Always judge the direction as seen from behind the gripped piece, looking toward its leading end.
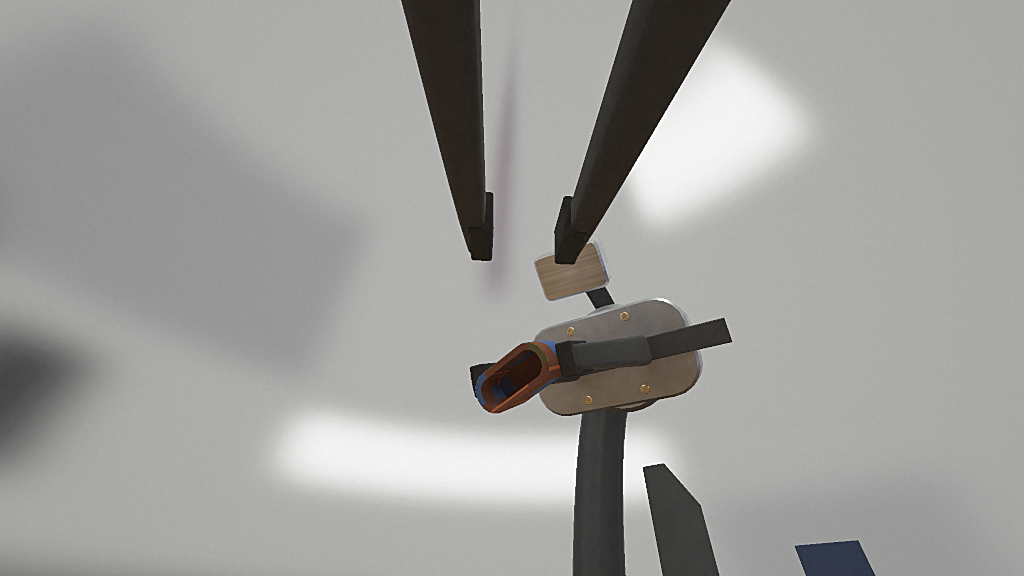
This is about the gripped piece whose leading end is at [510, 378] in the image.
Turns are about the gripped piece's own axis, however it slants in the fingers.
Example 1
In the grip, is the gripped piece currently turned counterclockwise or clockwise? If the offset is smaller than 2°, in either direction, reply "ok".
clockwise

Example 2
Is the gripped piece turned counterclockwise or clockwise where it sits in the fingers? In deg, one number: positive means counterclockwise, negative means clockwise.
-21
